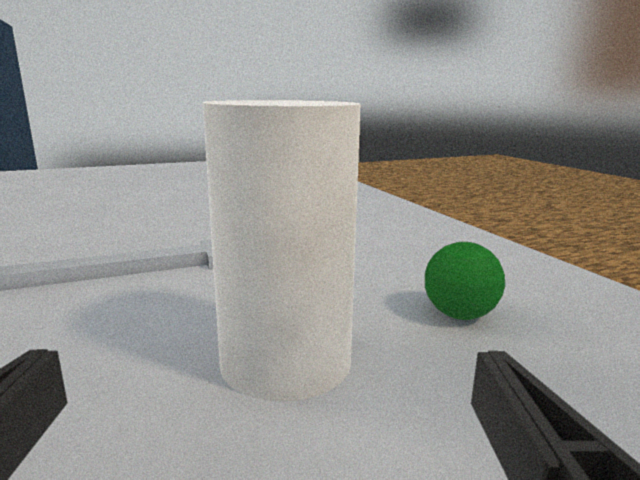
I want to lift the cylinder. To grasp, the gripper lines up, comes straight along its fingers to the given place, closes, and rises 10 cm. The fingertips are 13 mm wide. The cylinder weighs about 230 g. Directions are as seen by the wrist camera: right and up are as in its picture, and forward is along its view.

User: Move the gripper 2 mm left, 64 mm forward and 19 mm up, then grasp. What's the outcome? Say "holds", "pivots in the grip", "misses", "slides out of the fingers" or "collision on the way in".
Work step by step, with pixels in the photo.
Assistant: Open fingertips: (158, 269) and (407, 271)
Their height above the table: 51 mm
Way in: clear.
The fingers overlap it by 5 mm from their tips.
They meet a corner or a slope.
That's too steep for friction to hold.
Answer: slides out of the fingers

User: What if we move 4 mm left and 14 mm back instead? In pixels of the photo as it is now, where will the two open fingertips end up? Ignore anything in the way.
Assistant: (0, 399) and (477, 399)

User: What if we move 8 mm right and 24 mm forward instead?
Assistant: (144, 349) and (473, 351)
